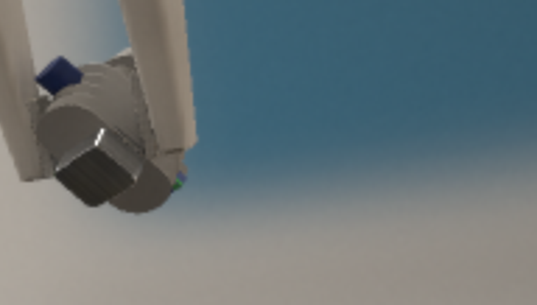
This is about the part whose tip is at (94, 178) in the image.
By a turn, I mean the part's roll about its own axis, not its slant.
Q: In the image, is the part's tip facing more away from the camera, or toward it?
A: Toward

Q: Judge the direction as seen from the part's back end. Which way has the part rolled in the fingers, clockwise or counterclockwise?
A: Clockwise
